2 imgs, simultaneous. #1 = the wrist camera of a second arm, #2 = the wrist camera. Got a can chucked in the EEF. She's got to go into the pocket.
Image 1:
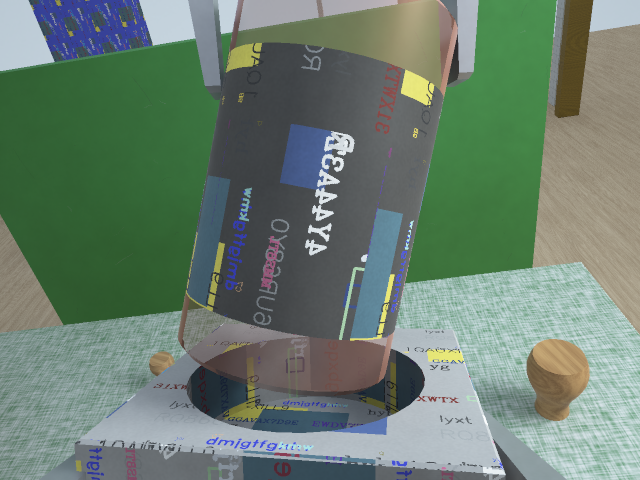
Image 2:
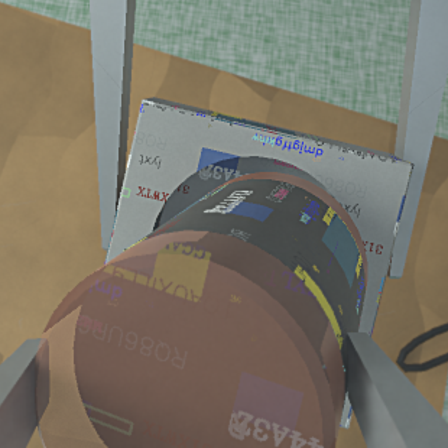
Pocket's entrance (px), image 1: (306, 373)
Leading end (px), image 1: (282, 353)
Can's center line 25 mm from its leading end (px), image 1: (298, 270)
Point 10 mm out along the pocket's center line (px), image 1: (305, 340)
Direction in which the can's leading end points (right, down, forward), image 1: [-0.19, 0.98, 0.07]
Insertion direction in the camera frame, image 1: [0.02, 0.99, 0.11]
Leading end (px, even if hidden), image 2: (272, 263)
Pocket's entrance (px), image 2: (251, 259)
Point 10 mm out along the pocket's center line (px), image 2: (251, 267)
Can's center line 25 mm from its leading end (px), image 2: (255, 289)
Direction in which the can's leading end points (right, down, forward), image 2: [0.27, -0.06, 0.96]
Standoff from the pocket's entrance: 6.3 mm
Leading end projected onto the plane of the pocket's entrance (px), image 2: (272, 258)
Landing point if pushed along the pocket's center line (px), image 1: (283, 374)
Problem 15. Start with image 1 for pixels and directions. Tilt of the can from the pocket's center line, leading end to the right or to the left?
Left
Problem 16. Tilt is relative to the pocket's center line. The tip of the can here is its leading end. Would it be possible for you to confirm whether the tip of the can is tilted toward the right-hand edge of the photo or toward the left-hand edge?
It is tilted toward the left-hand edge.
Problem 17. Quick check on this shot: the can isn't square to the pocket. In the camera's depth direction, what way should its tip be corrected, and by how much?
Away from the camera, 2°
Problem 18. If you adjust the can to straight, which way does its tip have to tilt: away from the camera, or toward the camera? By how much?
Away from the camera, 2 degrees
